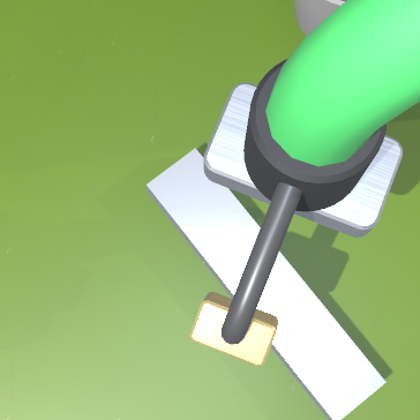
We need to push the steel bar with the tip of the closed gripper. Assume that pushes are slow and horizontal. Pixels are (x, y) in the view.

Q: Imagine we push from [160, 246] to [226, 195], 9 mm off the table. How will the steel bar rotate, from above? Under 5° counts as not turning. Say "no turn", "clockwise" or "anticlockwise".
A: clockwise
